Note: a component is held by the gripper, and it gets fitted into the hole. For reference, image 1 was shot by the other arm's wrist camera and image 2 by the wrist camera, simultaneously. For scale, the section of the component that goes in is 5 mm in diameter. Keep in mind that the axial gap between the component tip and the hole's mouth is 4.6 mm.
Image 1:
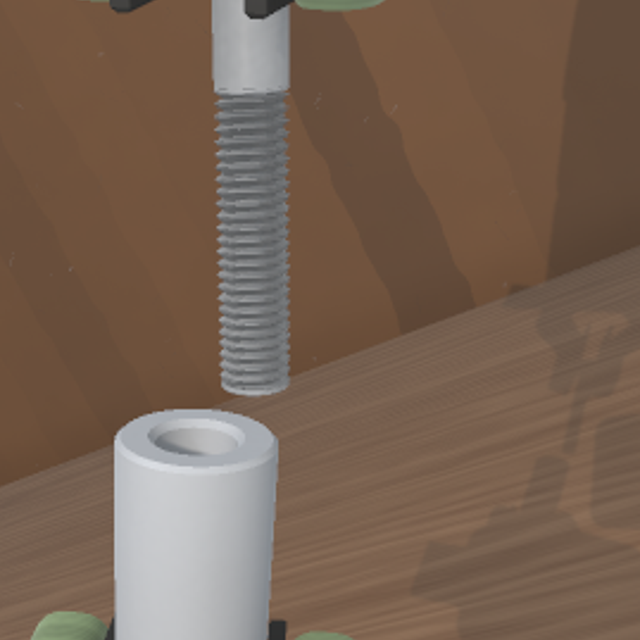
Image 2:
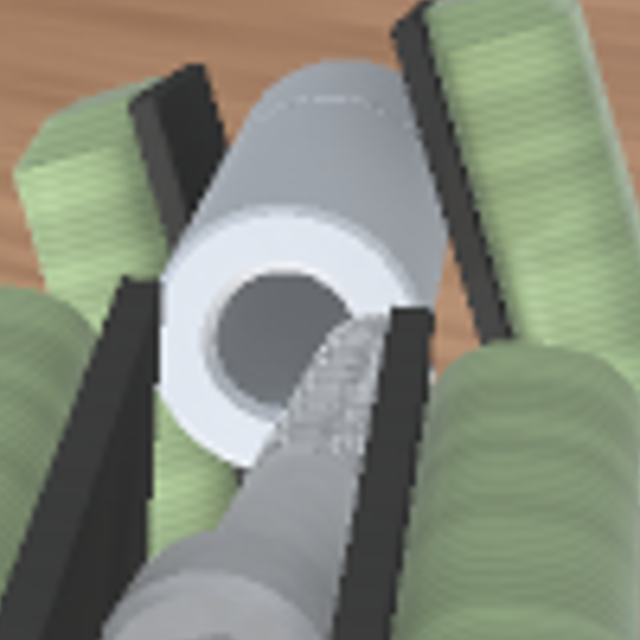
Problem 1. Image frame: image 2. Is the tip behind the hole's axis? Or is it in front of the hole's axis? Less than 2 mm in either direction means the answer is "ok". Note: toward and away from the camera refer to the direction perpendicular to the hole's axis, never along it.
ok
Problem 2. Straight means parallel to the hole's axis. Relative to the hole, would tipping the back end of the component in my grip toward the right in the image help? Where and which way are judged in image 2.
Yes
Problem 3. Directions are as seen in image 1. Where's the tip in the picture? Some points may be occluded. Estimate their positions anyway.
(255, 385)
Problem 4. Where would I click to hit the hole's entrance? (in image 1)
(196, 436)
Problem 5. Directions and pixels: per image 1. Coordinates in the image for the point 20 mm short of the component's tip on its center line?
(251, 89)
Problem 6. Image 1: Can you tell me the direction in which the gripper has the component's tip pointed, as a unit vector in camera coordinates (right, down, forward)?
[0.05, 0.92, 0.40]
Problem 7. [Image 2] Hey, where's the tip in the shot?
(377, 369)
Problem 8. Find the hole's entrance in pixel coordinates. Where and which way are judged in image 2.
(284, 343)
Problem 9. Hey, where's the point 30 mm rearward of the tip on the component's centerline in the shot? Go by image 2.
(256, 606)
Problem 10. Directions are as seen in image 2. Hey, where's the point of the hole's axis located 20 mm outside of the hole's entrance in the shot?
(234, 483)
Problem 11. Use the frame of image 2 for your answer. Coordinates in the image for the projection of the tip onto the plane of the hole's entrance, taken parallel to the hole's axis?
(384, 340)
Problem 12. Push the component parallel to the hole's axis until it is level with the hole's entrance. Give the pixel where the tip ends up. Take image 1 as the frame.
(252, 445)
